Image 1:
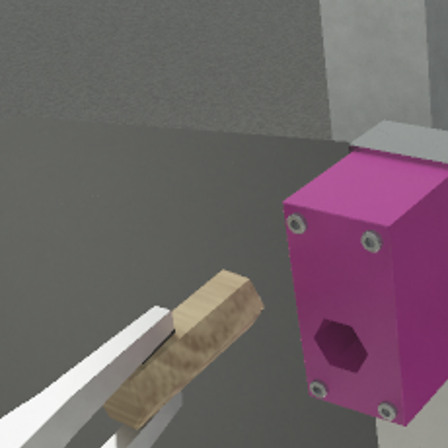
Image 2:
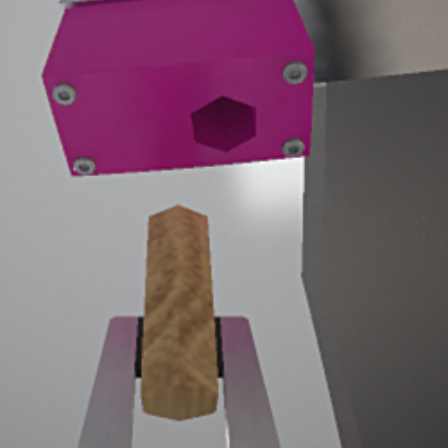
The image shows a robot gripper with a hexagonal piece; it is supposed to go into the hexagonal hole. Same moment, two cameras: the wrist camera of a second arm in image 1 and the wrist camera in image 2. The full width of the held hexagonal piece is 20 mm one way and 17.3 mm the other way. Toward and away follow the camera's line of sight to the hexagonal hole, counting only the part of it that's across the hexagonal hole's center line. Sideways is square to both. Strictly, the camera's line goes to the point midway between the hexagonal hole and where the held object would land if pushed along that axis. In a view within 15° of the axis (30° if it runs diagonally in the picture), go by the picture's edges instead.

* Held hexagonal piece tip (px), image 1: (239, 295)
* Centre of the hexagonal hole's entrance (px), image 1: (340, 346)
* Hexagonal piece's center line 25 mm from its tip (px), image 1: (191, 337)
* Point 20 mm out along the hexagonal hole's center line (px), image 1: (303, 380)
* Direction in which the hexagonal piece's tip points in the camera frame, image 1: [0.43, -0.45, 0.78]
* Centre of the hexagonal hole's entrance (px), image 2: (224, 125)
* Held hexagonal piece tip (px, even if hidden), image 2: (178, 225)
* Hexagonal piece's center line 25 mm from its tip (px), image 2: (178, 292)
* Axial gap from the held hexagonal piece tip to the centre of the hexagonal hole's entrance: 9.6 mm
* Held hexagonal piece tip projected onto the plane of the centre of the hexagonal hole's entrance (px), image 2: (177, 202)
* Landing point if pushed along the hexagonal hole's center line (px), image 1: (258, 281)
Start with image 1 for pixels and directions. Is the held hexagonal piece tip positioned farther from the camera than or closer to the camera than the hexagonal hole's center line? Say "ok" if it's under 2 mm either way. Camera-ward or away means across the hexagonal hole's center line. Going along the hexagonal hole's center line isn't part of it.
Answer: Farther
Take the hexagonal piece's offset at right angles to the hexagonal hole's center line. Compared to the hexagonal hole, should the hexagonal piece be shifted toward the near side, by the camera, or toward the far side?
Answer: Toward the near side, 9.7 mm.
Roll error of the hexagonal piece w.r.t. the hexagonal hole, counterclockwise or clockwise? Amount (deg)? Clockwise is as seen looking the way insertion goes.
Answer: 6° clockwise
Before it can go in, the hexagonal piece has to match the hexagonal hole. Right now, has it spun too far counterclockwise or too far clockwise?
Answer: clockwise
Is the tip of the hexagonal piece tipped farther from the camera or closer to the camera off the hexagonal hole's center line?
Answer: Farther
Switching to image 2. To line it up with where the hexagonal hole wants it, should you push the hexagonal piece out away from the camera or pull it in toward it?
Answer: Pull in
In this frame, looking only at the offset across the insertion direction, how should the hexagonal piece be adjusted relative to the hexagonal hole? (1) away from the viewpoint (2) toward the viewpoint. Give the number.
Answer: 2
